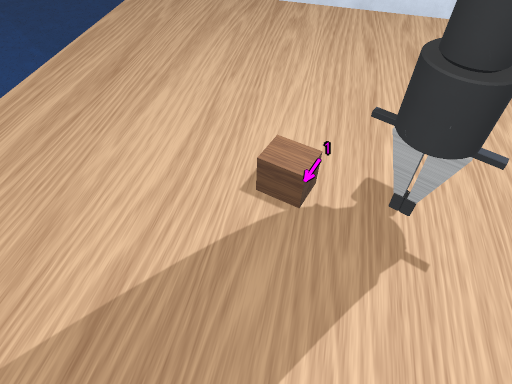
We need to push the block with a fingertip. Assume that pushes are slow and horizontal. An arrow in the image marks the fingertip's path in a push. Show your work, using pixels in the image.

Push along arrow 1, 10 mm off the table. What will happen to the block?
Center of mass: [288, 171]
Path: [319, 160] to [305, 179]
Looking along the push, its line passes 17 mm left of the center of mass.
Pushing on the left turns it clockwise.
Answer: It slides, and turns clockwise by about 10° (seen from above).
